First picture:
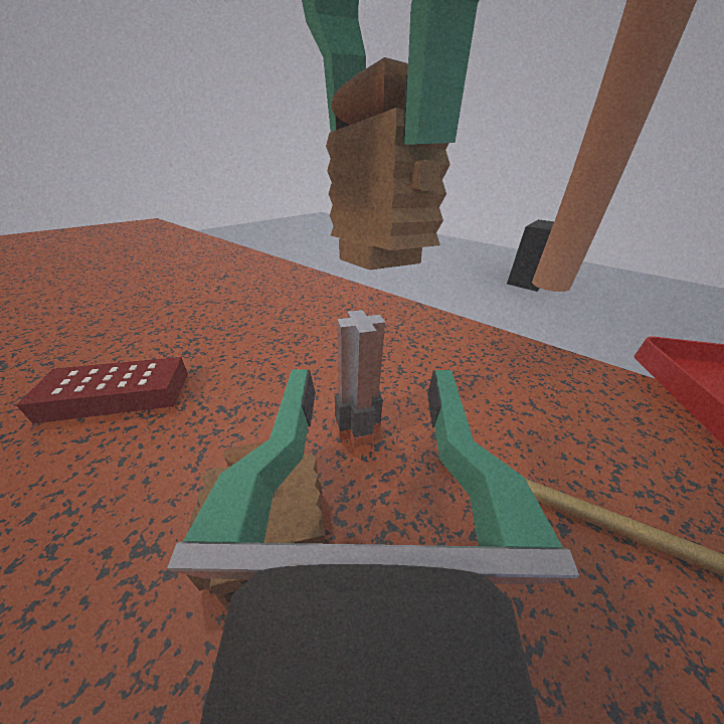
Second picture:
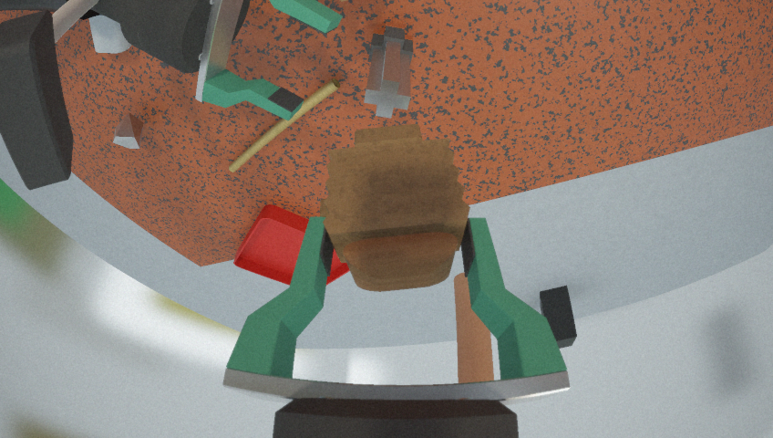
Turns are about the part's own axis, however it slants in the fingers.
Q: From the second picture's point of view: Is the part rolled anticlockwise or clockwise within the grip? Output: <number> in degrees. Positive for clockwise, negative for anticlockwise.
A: -2
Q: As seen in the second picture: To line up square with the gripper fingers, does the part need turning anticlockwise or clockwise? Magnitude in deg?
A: 2 degrees clockwise
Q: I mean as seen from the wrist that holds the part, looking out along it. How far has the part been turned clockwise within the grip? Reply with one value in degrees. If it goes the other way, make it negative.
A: -2
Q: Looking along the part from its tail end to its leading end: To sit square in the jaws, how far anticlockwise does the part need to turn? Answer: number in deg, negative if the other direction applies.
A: -2
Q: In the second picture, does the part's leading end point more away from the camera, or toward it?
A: Away
